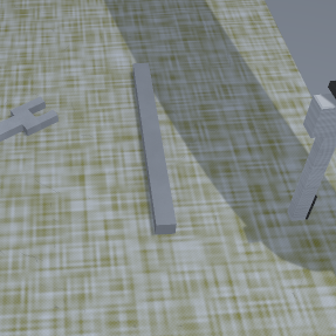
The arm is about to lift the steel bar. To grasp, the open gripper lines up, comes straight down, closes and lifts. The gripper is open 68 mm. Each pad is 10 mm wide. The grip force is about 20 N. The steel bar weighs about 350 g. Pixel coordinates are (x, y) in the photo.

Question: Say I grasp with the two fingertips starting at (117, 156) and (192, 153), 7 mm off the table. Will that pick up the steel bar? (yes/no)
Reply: yes
